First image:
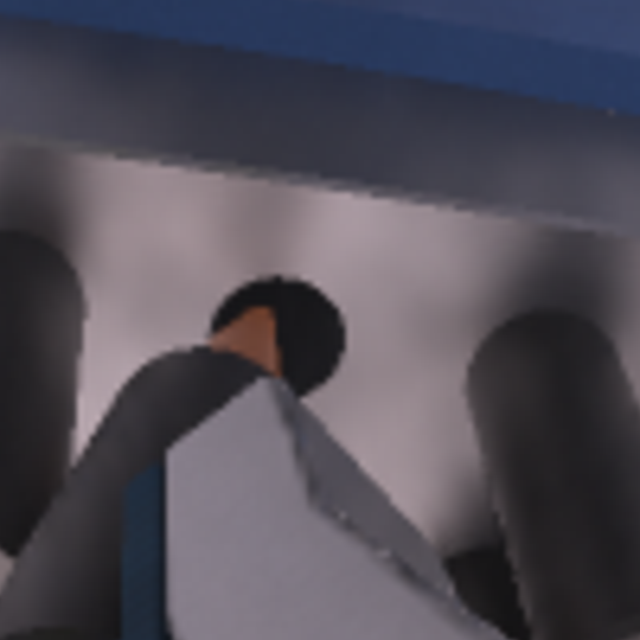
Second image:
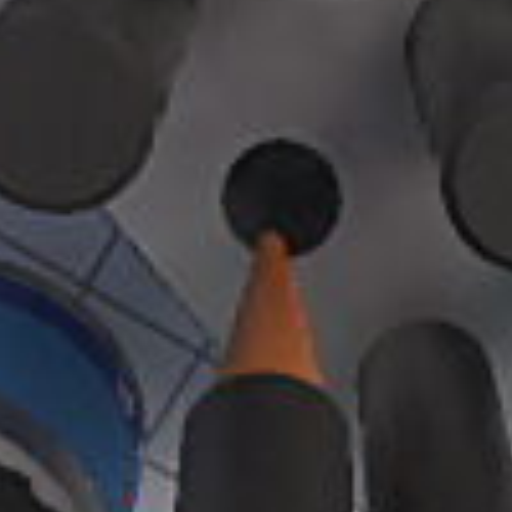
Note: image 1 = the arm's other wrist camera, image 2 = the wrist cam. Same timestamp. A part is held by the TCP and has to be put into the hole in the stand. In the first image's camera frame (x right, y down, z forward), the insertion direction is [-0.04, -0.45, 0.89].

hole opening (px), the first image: (277, 340)
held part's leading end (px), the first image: (260, 318)
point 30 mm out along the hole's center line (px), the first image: (295, 500)
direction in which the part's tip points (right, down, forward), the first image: [0.11, -0.31, 0.95]
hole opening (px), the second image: (281, 200)
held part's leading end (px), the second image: (270, 242)
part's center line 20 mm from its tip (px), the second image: (268, 346)
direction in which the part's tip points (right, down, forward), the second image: [-0.04, -0.63, 0.77]
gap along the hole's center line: 3 mm
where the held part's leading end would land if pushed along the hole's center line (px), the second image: (271, 235)
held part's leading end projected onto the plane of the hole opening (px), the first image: (258, 305)
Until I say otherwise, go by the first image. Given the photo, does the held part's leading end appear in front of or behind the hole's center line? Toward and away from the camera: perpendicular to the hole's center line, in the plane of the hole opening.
in front
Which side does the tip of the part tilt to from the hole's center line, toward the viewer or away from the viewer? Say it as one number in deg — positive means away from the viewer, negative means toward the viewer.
10
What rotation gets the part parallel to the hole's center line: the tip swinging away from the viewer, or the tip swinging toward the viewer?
toward
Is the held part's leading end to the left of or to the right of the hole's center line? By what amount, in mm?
1 mm left
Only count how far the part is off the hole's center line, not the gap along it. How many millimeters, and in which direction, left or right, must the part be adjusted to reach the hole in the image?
1 mm, right
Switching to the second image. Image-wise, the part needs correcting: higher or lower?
Higher
